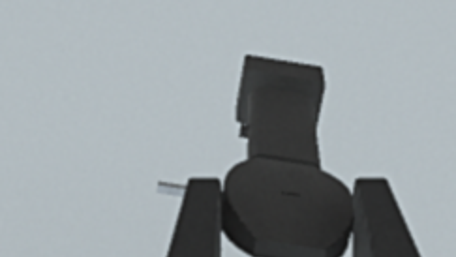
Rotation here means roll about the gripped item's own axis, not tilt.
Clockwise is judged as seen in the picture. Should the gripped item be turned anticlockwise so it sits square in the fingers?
Yes
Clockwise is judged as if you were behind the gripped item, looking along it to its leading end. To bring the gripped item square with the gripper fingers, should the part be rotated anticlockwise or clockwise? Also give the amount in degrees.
9.7° anticlockwise
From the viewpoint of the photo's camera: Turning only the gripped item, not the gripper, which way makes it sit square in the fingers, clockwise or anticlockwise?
Anticlockwise
